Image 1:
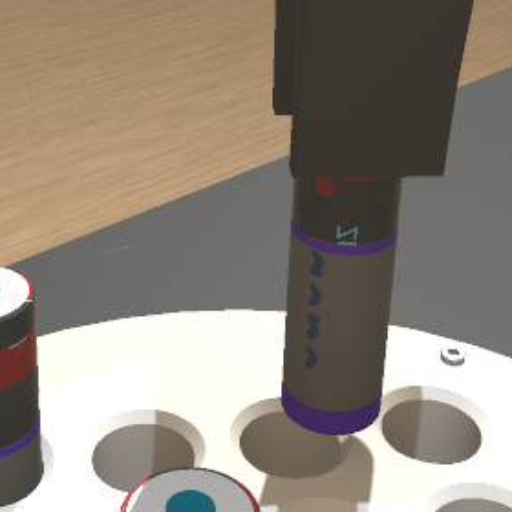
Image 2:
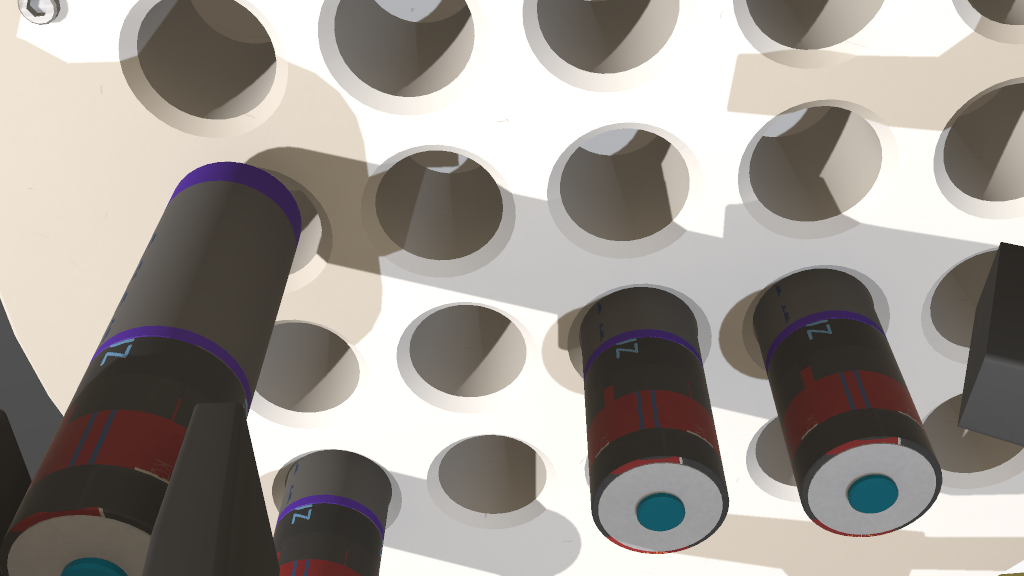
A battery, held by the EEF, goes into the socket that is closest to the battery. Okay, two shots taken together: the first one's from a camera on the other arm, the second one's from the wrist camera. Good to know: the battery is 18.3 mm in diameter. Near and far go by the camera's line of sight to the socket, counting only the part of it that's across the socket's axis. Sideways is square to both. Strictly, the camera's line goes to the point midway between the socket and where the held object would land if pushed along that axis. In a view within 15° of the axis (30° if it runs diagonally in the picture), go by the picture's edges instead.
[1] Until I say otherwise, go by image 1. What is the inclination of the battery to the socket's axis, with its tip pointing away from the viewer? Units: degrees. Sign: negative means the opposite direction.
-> 0
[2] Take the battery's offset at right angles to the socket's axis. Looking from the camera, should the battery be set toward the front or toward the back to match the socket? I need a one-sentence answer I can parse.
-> It should be set toward the front.
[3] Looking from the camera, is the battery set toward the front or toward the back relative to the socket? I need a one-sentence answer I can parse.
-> It is set toward the back.
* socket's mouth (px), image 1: x=290, y=435
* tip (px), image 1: x=330, y=403
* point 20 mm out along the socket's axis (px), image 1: x=295, y=346
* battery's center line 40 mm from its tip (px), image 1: x=344, y=214
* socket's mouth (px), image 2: x=256, y=233
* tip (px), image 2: x=236, y=217
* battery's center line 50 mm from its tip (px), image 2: x=140, y=466
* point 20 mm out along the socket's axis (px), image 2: x=226, y=312
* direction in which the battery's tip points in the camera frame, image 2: [0.00, -0.57, 0.82]
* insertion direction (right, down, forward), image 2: [0.01, -0.57, 0.82]
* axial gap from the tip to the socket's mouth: 7 mm
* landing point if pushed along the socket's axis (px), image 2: x=246, y=192
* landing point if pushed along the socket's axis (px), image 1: x=328, y=434
